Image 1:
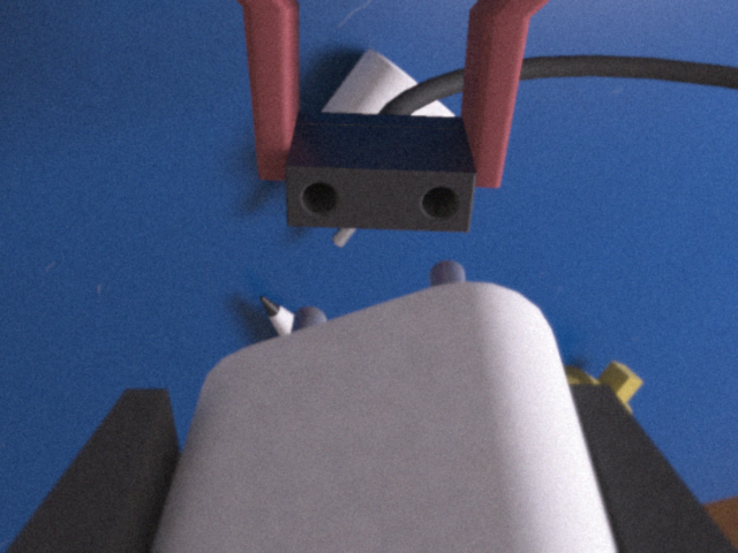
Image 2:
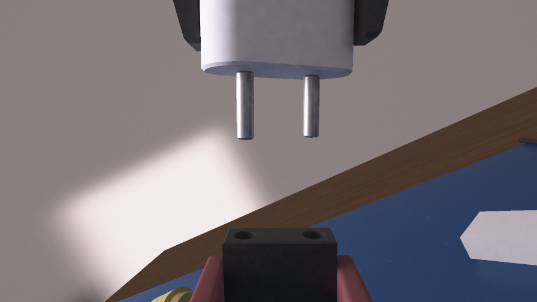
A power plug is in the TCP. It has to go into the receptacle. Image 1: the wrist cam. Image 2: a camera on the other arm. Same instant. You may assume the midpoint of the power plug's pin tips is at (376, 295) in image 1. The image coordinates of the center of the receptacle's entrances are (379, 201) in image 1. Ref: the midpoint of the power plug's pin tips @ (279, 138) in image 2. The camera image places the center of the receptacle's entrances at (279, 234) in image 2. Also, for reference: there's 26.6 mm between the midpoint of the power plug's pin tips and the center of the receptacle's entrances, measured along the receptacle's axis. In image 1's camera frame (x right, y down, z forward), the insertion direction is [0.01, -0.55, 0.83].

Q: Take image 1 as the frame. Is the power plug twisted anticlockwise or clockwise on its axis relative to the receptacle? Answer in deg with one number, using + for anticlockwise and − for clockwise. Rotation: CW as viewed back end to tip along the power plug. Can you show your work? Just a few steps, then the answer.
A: Across its tip, its midline runs from (295, 322) to (462, 267)
Matched to the receptacle, that would run from (286, 291) to (466, 299)
So it's rolled about 25° anticlockwise
So: 25
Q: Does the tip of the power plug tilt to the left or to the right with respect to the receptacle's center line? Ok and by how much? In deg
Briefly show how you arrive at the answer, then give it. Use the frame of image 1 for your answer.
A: Tip at (376, 295)
30 mm back along its center line: (370, 476)
If it were straight, that would be at (376, 475)
The difference has a component of 6.0 px to the left
At about 10.5 px/mm, that's 6.0 / 10.5 = 0.6 mm
Its back end leans asin(0.6 / 30) = 1° that way, so its tip points to the right
So: 1° right
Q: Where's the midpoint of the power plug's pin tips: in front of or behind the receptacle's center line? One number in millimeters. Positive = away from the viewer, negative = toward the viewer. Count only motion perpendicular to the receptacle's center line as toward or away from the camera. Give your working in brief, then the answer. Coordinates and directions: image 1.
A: Image 1: tip at (376, 295), receptacle at (379, 201)
Image 2: tip at (279, 138), receptacle at (279, 234)
Let g be the gap along the axis, d the offset away from image 1's camera, and s the offset to the right in image 1
s ≈ -0.5 mm
In image 1 it looks 12.0 mm out along the axis: 0.47 g + 0.88 d = 12.0
In image 2 it looks 24.6 mm out along the axis: 0.93 g + 0.37 d - 0.02 s = 24.6
Solving: g = 26.7 mm, d = -0.6 mm
So: -0.6
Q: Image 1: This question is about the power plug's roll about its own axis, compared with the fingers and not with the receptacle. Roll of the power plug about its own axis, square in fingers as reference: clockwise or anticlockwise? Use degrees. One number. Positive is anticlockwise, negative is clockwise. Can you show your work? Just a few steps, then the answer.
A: Across its tip, its midline runs from (295, 322) to (462, 267)
Square in the fingers, that would run from (286, 294) to (467, 296)
So it's rolled about 22° anticlockwise
So: 22
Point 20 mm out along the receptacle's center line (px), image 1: (380, 270)
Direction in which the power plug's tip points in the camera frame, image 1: [0.03, -0.55, 0.83]
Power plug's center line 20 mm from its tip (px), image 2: (279, 60)
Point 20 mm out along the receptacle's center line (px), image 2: (278, 162)
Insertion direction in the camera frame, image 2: [0.02, 0.99, 0.11]
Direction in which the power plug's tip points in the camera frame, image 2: [0.00, 0.99, 0.11]
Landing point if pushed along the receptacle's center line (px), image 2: (281, 235)
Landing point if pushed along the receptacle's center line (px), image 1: (376, 199)
